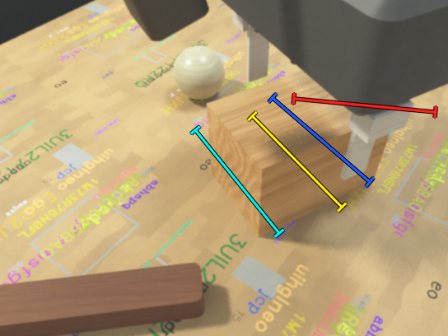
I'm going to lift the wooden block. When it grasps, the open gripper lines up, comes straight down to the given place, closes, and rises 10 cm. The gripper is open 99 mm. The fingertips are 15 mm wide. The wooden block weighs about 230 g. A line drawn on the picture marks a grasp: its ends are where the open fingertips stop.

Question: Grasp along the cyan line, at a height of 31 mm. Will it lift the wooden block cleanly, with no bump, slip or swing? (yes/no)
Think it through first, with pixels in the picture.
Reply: Open fingertips: (195, 130) and (279, 233)
Way in: clear.
The fingers overlap it by 31 mm from their tips.
Width at the pads: 63 mm
Once gripped, the pads press on it head-on.
Weight: about 230 g
Center of mass: (296, 144), 47 mm horizontally from the middle of where it's gripped
The pads can hold that.
Answer: yes
